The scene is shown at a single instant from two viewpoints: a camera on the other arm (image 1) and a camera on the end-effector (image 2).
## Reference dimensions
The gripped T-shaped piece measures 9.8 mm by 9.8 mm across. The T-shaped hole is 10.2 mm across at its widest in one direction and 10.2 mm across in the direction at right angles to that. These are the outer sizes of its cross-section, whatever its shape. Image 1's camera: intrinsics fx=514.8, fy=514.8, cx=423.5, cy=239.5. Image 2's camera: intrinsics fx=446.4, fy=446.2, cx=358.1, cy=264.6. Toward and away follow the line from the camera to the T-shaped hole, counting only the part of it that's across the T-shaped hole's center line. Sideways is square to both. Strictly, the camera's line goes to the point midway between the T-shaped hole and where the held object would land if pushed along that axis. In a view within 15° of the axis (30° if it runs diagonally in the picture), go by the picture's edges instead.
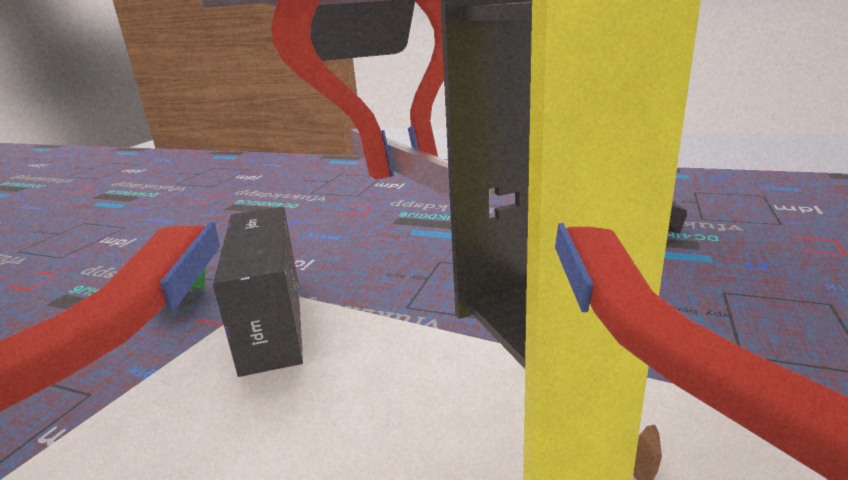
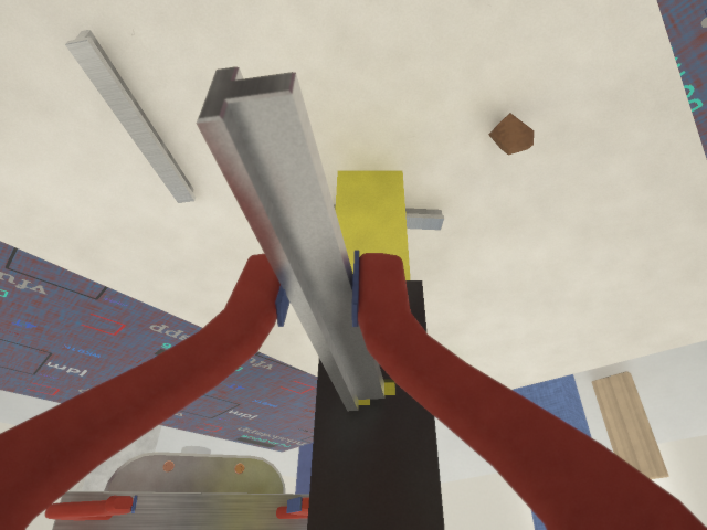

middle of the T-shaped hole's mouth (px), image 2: (376,386)
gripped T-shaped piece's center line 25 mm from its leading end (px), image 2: (350,350)
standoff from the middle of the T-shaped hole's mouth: 3.0 mm

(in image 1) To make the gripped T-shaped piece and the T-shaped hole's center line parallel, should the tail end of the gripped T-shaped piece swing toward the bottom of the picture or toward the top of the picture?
up

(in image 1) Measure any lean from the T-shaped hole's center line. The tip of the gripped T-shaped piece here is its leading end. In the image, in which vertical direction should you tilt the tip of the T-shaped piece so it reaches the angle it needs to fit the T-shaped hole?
Down
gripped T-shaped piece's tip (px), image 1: (486,190)
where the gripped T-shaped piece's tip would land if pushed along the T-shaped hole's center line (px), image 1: (491,192)
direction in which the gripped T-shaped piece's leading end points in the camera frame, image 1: [0.51, 0.33, -0.79]
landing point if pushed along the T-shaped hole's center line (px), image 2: (366,396)

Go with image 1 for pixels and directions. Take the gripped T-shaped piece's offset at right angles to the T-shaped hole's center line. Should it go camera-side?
No.

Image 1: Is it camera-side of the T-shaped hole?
Yes.
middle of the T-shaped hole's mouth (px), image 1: (500,199)
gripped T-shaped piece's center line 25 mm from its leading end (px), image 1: (441,171)
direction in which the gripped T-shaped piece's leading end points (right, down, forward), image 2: [0.15, 0.59, 0.79]
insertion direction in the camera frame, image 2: [0.01, 0.60, 0.80]

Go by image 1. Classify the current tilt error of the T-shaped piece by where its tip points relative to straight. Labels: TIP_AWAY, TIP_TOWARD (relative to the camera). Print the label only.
TIP_AWAY

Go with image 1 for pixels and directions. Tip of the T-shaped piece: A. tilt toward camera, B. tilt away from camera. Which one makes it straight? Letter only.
A
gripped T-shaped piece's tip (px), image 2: (366,392)

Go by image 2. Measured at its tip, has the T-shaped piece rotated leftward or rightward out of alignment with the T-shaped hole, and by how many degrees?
Rightward, 8°

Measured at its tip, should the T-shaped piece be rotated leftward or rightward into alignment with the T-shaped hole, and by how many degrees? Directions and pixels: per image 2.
Leftward, 8°
